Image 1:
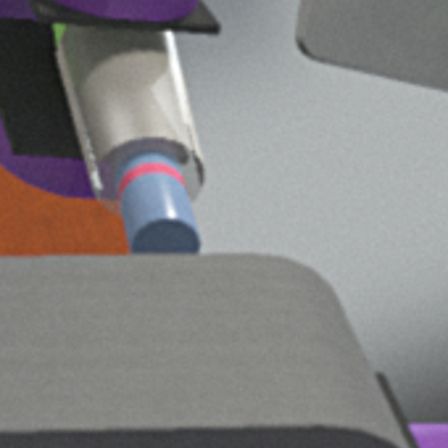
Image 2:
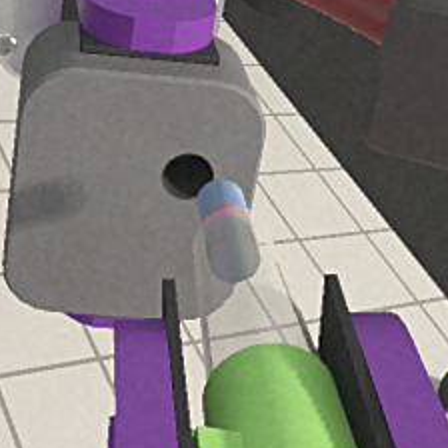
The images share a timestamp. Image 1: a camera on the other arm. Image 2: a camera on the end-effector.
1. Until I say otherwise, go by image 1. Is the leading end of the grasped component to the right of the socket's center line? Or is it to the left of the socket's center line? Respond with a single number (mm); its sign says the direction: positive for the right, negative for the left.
3.1
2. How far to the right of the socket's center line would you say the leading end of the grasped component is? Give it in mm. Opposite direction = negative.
3.1
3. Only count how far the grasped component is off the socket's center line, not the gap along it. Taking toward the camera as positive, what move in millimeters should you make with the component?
-1.5 mm
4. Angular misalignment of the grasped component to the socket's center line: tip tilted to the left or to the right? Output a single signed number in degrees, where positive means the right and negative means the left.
-1
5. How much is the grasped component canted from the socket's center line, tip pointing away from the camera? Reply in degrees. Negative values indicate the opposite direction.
-2
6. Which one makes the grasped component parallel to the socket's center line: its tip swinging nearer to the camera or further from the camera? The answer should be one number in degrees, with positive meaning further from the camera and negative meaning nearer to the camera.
2
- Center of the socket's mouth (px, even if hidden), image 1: (150, 355)
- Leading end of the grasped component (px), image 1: (165, 247)
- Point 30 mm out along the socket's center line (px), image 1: (92, 127)
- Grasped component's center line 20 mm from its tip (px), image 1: (132, 116)
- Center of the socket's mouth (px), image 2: (187, 176)
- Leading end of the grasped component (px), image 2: (220, 199)
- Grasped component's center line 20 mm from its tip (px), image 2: (245, 303)
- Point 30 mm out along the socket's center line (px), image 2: (224, 337)
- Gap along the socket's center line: 9.1 mm
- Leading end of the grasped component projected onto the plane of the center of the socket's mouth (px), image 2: (208, 160)
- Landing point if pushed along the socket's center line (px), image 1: (190, 328)
